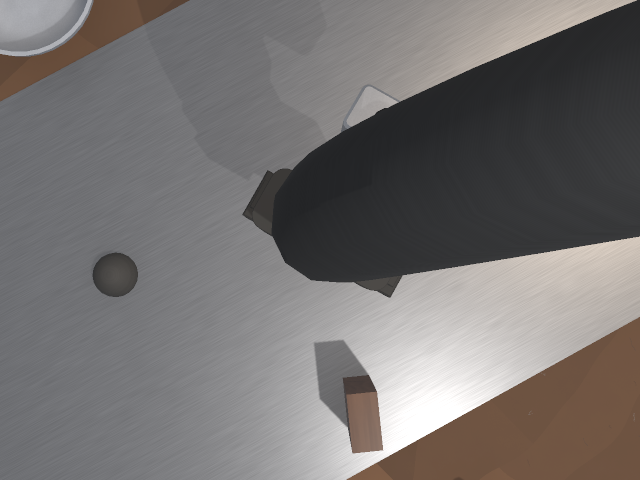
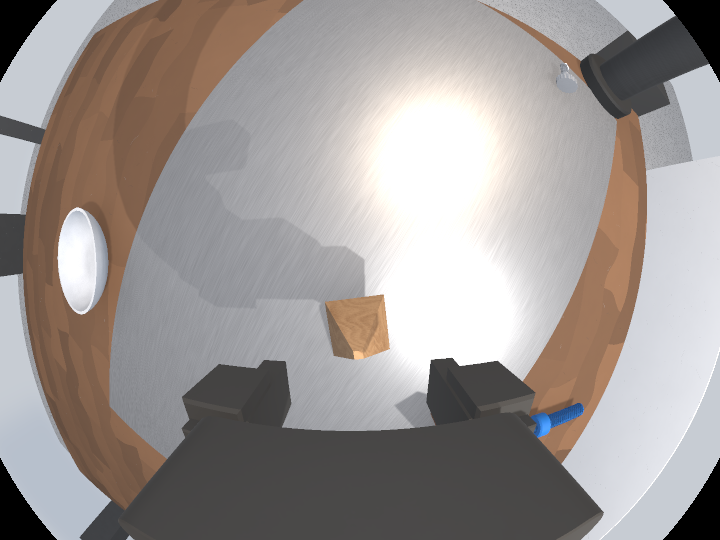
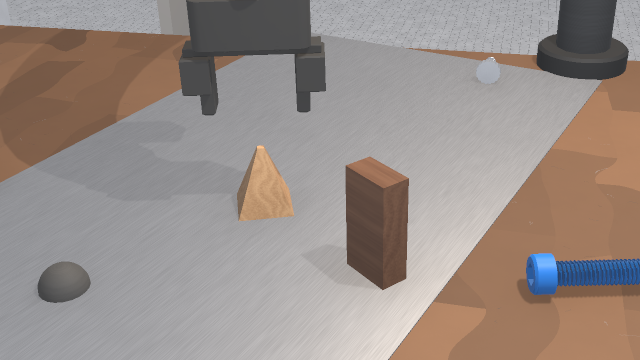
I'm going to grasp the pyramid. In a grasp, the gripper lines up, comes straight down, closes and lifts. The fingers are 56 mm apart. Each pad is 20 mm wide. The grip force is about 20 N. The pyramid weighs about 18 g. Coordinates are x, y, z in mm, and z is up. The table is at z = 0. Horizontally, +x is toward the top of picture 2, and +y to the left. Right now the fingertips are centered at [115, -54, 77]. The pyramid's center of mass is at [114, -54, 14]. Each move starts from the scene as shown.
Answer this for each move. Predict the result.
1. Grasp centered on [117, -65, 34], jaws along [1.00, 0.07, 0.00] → It's held firmly, and lifts cleanly.
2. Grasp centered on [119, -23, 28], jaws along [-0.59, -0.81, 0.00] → A finger hits the pyramid on the way in.
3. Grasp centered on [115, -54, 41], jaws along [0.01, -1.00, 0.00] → It's held firmly, and lifts cleanly.
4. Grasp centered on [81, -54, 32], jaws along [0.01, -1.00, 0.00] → The fingers miss it, and close on air.
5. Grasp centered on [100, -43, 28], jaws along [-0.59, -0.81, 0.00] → It slips out as the fingers close.
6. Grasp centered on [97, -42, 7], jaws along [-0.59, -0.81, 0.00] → It slips out as the fingers close.
